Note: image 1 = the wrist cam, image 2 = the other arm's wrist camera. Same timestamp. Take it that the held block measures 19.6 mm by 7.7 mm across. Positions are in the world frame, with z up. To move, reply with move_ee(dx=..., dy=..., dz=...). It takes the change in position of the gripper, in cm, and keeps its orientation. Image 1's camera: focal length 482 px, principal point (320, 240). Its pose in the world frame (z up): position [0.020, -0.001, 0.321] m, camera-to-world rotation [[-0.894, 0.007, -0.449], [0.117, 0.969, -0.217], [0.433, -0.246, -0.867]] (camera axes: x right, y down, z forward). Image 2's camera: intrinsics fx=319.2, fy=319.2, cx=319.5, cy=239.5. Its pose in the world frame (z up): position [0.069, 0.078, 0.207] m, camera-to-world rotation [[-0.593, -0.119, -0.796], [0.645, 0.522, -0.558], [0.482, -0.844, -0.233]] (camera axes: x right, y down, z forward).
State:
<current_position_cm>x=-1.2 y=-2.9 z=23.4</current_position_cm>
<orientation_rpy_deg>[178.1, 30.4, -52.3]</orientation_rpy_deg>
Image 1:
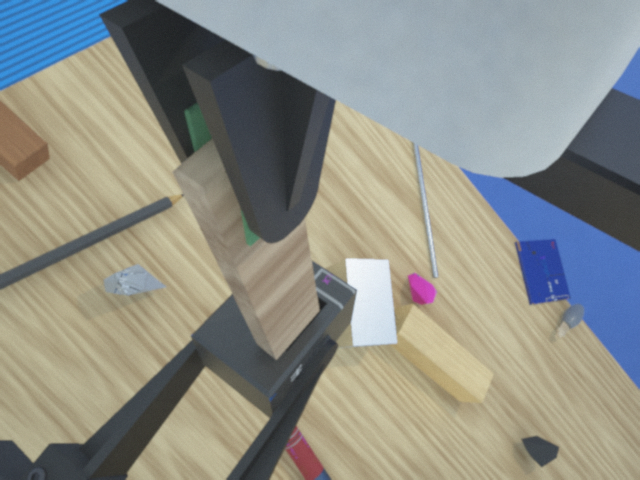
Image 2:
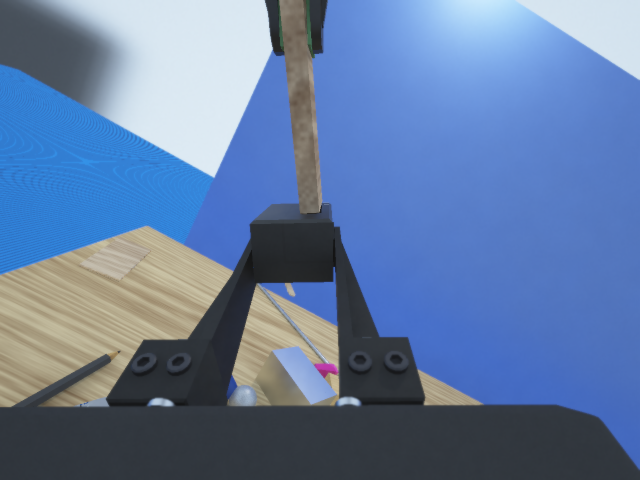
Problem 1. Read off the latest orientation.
[178.1, 30.4, -52.3]
